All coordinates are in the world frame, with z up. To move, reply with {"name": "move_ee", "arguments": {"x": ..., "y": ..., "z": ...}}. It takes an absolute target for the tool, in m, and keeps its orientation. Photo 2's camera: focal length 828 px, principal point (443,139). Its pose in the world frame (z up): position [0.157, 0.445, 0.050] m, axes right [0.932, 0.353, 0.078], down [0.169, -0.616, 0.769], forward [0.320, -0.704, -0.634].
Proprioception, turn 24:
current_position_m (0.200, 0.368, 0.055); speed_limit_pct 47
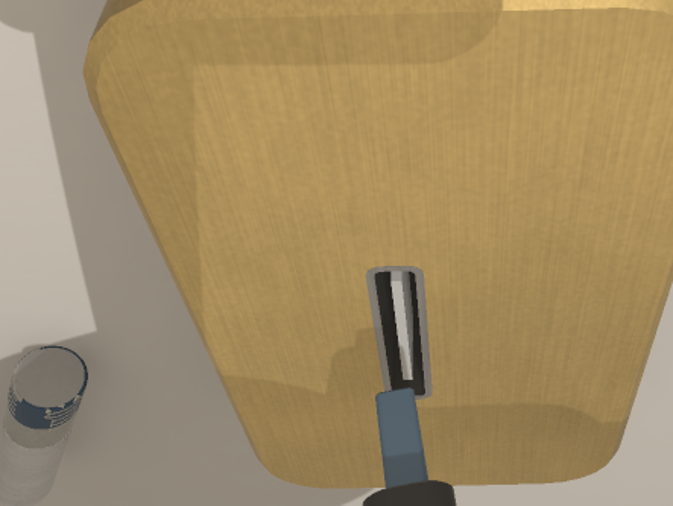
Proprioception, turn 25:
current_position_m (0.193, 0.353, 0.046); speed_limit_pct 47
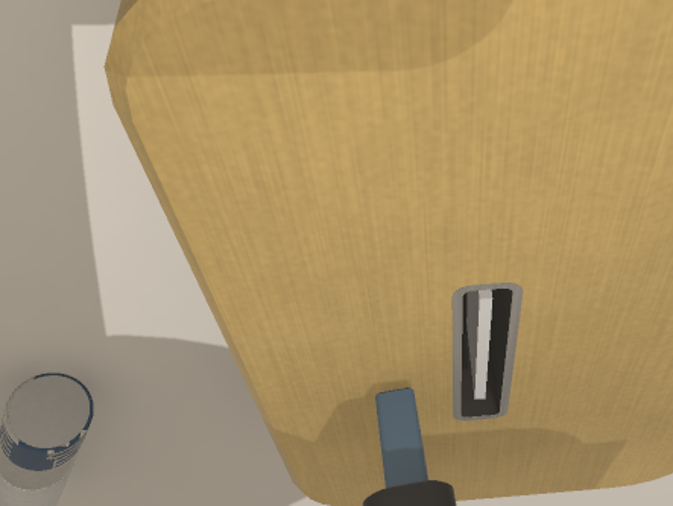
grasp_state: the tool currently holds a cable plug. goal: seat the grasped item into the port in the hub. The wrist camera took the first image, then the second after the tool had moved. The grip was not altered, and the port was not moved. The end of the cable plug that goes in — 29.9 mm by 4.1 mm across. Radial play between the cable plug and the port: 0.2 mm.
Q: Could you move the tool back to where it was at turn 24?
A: {"name": "move_ee", "arguments": {"x": 0.200, "y": 0.368, "z": 0.055}}
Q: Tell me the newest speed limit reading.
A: 47%
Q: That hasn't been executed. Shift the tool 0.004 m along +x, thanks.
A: {"name": "move_ee", "arguments": {"x": 0.197, "y": 0.353, "z": 0.046}}
